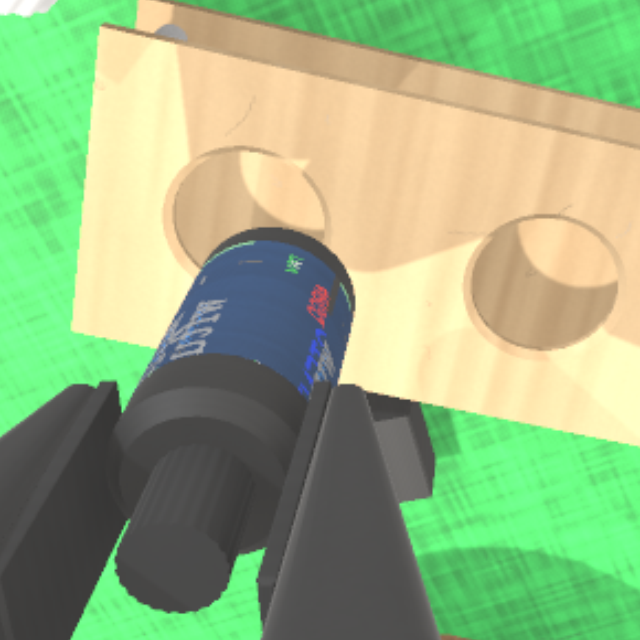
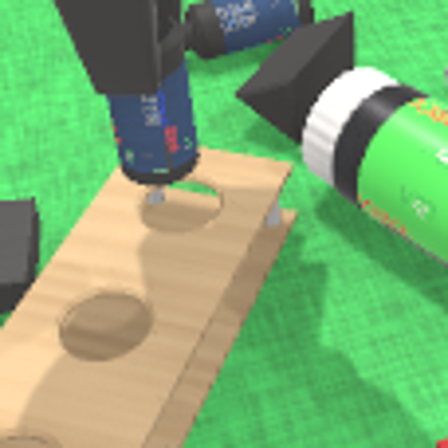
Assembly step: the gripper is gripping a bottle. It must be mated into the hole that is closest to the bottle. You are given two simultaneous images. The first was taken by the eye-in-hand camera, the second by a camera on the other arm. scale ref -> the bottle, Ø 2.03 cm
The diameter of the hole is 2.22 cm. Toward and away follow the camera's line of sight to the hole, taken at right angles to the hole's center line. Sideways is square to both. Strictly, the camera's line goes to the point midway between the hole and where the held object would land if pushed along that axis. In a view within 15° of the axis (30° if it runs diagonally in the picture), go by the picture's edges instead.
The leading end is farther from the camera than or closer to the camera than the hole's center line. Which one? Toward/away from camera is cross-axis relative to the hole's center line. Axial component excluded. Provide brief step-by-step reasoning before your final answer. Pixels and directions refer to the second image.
The second image: leading end at [161, 165], hole at [179, 202]
The first image: leading end at [279, 292], hole at [247, 225]
Let g be the gap along the axis, d the offset away from the second image's camera, and s the offset to the right in the second image
s ≈ -3.1 mm
In the second image it looks 10.2 mm out along the axis: 0.75 g + 0.66 d = 10.2
In the first image it looks 7.5 mm across the axis (right is positive): -0.68 d - 0.73 s = 7.5
Solving: g = 20.4 mm, d = -7.7 mm
=> Closer
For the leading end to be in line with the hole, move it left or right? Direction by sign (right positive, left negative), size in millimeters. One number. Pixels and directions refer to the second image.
3.1
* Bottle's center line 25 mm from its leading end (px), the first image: [240, 393]
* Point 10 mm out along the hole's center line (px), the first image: [232, 254]
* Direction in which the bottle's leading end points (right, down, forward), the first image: [-0.01, -0.42, 0.91]
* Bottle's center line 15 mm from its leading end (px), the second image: [153, 120]
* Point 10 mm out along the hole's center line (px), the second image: [174, 174]
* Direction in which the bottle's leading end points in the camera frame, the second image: [0.04, 0.82, 0.57]
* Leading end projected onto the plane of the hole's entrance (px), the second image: [170, 223]
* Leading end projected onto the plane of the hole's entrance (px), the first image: [304, 230]
